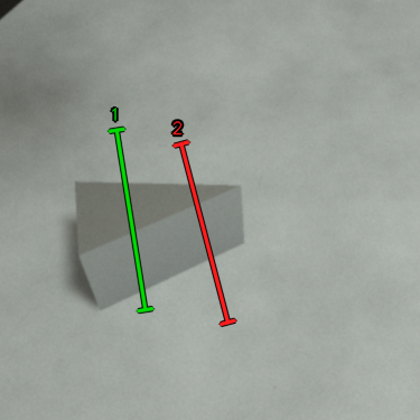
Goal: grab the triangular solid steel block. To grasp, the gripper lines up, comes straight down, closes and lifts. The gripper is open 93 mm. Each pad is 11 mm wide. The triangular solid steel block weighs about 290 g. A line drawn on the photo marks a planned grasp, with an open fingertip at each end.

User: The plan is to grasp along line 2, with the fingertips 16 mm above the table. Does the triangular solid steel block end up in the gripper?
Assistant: Yes.
